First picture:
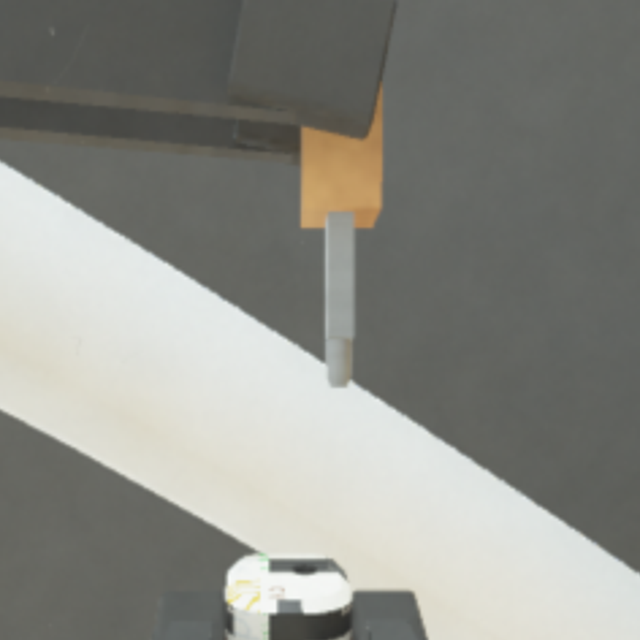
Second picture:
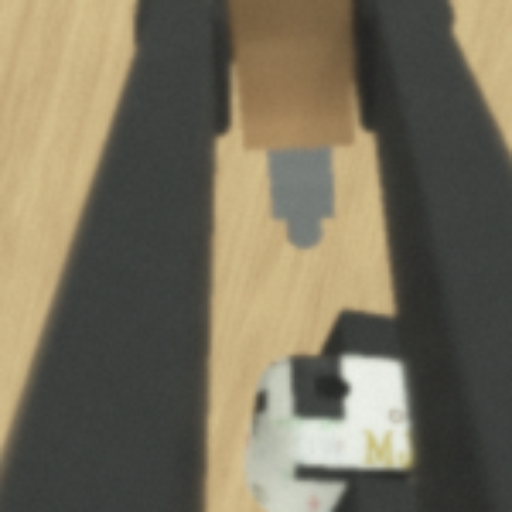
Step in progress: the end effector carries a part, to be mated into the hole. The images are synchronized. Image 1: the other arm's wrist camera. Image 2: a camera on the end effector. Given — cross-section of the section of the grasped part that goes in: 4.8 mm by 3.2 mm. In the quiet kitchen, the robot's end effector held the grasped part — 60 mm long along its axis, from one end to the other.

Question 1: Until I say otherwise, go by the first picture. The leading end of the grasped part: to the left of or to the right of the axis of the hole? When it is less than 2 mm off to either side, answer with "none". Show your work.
Tip at (338, 387), hole at (304, 570)
Gap along the axis ≈ 24.7 mm
Pushed straight in, it lands at (336, 555)
Its miss has a component of 32.0 px to the right
Scale that way ≈ 6.88 px/mm
Offset = 32.0 / 6.88 = 4.7 mm
Final answer: Right

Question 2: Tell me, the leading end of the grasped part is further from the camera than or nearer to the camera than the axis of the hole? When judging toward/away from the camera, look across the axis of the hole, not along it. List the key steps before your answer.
The first picture: tip at (338, 387), hole at (304, 570)
The second picture: tip at (305, 241), hole at (332, 387)
Let g be the gap along the axis, d the offset away from the first picture's camera, and s the offset to the right in the first picture
s ≈ 4.6 mm
In the first picture it looks 25.8 mm out along the axis: 0.96 g + 0.29 d = 25.8
In the second picture it looks -8.2 mm across the axis (right is positive): -0.97 d - 0.23 s = -8.2
Solving: g = 24.7 mm, d = 7.4 mm
Final answer: Further

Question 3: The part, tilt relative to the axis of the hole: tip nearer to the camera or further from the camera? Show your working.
If it were straight, the part would be seen about 83° from end-on
It's seen about 93° from end-on
Its tail end leans 93 - 83 = 10° further from the camera, so its tip points nearer to the camera
Final answer: Nearer

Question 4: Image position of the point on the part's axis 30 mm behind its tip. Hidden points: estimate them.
(339, 164)

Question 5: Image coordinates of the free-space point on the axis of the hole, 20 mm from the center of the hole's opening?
(304, 429)

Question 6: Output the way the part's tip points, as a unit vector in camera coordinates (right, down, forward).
[0.00, 0.99, 0.14]

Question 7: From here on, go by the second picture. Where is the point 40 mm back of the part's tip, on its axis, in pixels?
(291, 9)

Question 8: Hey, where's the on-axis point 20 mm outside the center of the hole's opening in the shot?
(356, 299)

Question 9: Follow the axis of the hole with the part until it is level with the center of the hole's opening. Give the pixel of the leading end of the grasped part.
(280, 353)

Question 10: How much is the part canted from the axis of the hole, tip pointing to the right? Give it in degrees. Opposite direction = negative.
10

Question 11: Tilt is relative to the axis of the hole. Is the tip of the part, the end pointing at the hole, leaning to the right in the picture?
Yes
